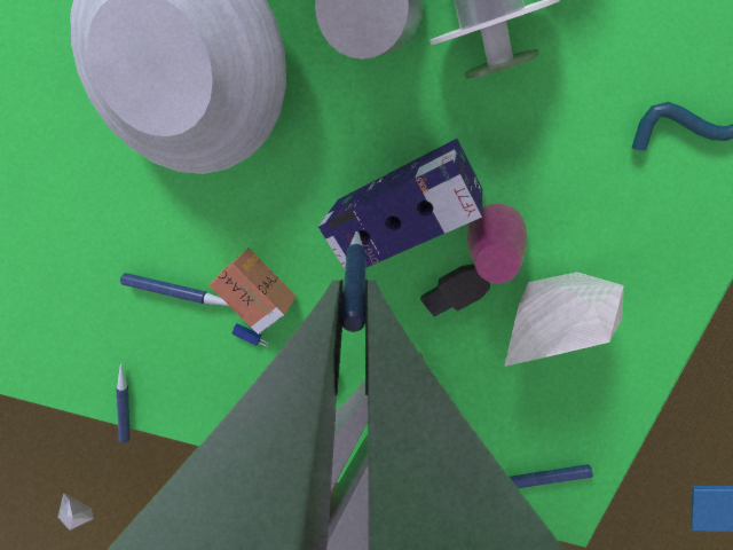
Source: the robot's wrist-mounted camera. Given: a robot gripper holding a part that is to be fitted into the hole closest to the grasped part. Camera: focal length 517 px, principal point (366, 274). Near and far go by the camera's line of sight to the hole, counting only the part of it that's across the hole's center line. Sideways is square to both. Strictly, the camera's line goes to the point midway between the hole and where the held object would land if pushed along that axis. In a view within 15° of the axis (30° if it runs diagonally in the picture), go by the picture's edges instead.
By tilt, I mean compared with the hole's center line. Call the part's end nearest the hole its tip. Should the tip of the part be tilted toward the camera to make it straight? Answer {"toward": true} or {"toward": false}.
{"toward": true}
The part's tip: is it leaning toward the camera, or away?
away
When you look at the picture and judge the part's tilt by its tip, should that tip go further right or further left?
The tip should go further right.
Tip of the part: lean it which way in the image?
Right
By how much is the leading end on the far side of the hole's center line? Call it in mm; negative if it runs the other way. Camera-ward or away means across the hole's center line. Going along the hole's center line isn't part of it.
-2.3
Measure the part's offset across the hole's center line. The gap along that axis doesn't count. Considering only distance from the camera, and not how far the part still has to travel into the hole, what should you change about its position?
Move it farther from the camera
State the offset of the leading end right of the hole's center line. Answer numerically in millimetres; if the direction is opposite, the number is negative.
-3.0
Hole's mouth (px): (362, 237)
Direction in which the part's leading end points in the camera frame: [0.00, -0.45, 0.89]
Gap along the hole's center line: 3.1 mm
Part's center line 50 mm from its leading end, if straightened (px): (323, 293)
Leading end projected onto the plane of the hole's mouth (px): (358, 229)
